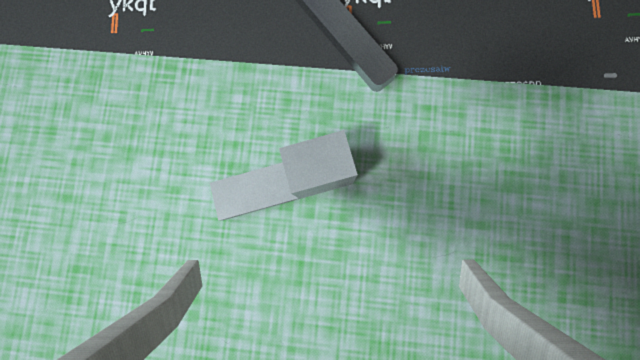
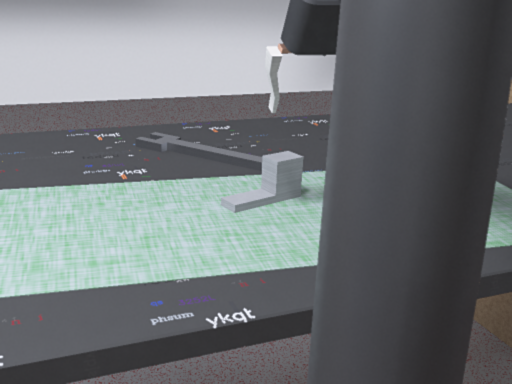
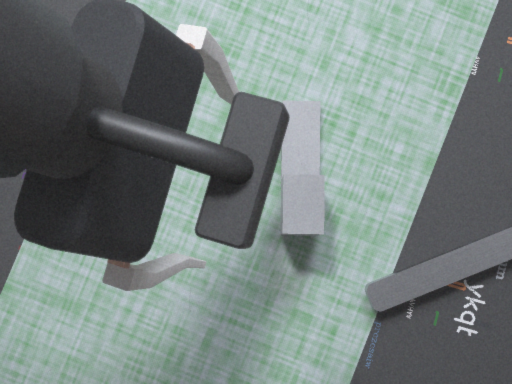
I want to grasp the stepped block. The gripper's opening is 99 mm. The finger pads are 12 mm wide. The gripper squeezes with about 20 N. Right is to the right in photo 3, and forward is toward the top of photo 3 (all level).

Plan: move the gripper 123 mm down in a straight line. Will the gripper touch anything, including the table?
No
